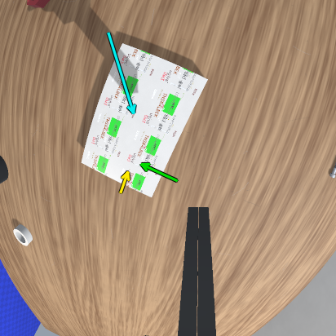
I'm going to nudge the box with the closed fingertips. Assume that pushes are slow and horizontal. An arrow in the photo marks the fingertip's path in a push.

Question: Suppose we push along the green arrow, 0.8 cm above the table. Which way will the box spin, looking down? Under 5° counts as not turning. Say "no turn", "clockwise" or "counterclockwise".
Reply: clockwise
